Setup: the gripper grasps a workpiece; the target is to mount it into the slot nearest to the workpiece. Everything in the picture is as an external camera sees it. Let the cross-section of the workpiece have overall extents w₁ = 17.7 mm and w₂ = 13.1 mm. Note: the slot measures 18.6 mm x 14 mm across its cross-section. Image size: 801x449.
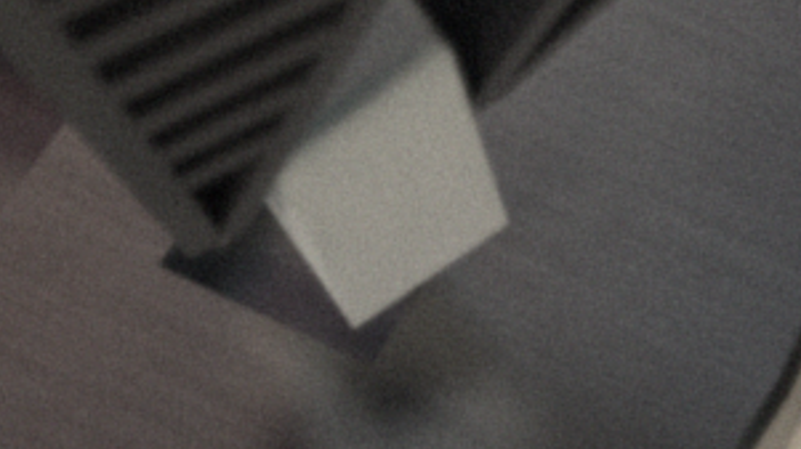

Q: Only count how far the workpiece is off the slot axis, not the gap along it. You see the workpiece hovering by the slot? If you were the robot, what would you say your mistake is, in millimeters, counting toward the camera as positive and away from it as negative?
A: +2.3 mm
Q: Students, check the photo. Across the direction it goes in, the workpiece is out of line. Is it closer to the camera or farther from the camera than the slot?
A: Closer
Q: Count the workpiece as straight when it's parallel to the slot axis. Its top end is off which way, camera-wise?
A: Toward the camera.
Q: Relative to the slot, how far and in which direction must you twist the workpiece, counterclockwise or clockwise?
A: Twist it 27.8° counterclockwise.
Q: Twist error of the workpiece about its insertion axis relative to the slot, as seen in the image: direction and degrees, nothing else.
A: clockwise 27.8°
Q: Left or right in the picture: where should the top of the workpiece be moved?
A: Right
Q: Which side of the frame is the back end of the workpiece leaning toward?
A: Left
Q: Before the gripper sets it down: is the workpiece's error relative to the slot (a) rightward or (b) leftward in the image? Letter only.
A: a
